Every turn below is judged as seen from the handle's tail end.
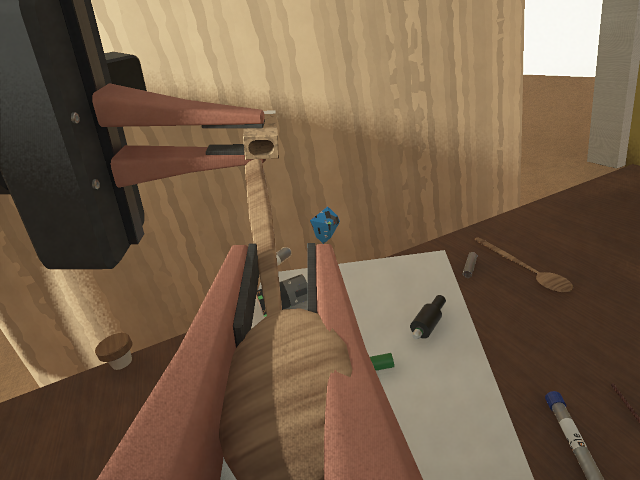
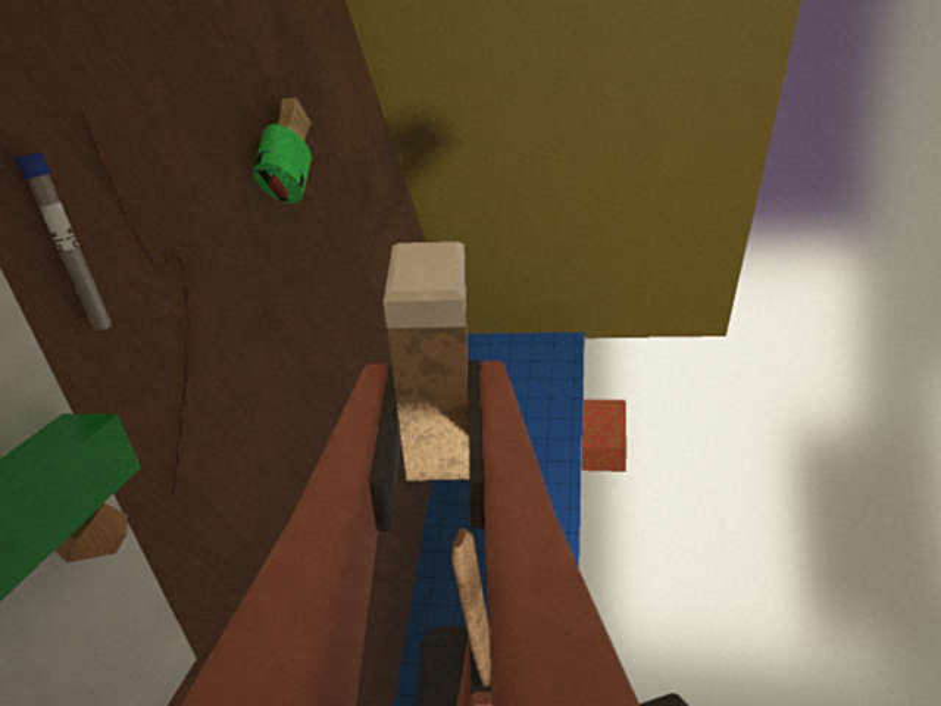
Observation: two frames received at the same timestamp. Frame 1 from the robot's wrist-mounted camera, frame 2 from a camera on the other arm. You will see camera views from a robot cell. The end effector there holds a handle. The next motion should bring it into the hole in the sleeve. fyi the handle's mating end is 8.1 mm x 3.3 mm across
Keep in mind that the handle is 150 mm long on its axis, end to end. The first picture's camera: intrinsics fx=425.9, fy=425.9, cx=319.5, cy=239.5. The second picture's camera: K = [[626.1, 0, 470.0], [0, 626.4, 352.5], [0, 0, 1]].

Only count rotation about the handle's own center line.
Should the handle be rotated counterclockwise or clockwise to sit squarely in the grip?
clockwise
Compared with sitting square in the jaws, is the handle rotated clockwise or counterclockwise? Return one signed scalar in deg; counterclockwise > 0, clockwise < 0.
22.4
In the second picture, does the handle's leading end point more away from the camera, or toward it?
toward
